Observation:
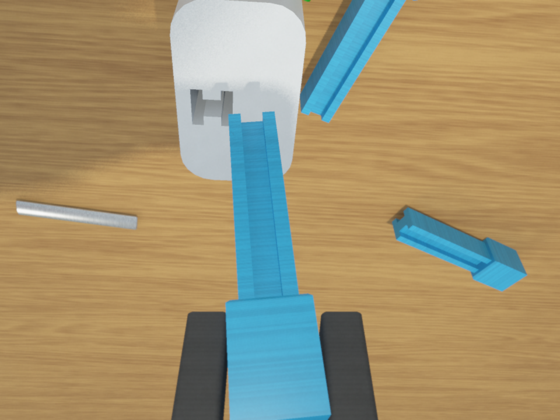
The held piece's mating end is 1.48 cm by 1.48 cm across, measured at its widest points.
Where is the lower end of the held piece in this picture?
(252, 129)

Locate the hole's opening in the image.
(212, 108)

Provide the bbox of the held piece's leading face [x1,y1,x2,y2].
[228, 111, 274, 145]

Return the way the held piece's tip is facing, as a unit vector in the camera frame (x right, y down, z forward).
[-0.09, -0.81, 0.58]

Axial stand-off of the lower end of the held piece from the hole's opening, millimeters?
20.1 mm

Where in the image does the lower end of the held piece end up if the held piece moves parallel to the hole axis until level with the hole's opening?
(253, 96)

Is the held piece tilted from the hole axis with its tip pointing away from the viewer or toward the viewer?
Toward

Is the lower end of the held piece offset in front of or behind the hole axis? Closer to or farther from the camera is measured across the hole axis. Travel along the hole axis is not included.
In front

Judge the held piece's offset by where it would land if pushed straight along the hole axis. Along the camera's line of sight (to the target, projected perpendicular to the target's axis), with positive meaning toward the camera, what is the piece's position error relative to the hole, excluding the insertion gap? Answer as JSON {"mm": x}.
{"mm": 7.2}

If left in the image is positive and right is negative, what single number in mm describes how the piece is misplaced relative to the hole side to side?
-14.6 mm

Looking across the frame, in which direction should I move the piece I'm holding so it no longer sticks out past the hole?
To the left.

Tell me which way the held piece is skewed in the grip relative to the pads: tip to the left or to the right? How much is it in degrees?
5.3° left

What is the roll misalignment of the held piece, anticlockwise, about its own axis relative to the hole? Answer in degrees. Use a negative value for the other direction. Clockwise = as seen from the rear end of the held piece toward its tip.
4.2

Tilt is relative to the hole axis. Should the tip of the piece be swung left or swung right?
It should be swung right.

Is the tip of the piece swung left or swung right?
It's swung left.

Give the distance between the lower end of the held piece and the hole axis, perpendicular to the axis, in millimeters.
16.3
